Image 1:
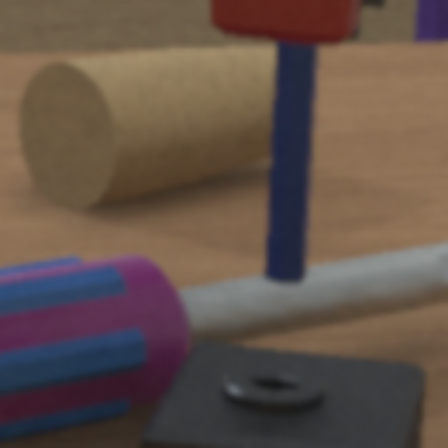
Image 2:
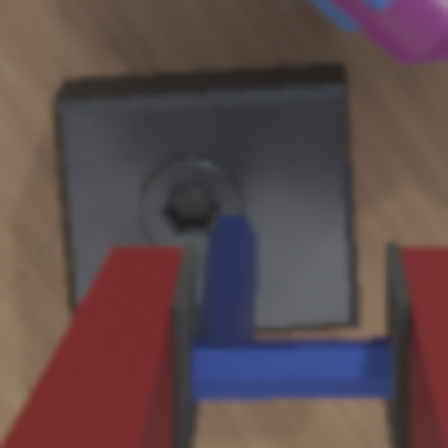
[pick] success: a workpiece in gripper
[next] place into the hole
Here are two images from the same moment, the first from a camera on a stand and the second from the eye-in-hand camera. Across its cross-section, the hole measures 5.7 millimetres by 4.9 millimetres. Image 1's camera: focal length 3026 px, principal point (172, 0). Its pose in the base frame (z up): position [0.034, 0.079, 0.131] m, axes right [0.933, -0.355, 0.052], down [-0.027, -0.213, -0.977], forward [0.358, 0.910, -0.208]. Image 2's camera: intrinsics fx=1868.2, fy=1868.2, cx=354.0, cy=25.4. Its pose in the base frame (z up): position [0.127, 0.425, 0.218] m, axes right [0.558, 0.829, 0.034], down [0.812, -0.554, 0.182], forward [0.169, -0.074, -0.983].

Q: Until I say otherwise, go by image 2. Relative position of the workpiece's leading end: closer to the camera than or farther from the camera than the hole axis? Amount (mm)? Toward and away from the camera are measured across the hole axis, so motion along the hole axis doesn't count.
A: Closer, 1 mm
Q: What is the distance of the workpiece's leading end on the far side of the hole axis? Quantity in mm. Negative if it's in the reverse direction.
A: -1
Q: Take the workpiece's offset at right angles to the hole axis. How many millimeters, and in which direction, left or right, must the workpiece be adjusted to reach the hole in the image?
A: 5 mm, left
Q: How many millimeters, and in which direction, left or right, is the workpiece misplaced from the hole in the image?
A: 5 mm, right
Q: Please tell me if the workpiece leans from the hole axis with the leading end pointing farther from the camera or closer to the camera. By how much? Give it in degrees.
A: Farther, 1°
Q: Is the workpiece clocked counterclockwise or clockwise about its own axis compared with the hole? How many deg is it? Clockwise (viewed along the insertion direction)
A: Clockwise, 3°
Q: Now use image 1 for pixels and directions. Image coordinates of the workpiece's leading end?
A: (285, 279)
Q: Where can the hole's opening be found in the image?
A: (274, 381)
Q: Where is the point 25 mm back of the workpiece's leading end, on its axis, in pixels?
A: (296, 69)
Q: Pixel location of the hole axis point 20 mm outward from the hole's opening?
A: (285, 214)
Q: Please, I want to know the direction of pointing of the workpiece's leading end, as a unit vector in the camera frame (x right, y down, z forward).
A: [-0.04, 0.98, 0.20]
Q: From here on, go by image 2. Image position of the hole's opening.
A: (190, 211)
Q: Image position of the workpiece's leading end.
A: (233, 235)
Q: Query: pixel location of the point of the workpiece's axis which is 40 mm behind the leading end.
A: (223, 367)
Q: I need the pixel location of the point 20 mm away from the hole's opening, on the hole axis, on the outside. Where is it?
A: (180, 266)
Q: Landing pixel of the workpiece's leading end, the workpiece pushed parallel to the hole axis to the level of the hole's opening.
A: (236, 207)
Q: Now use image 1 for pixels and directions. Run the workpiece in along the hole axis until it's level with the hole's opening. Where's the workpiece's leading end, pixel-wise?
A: (279, 367)
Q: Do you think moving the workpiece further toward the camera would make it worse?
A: No
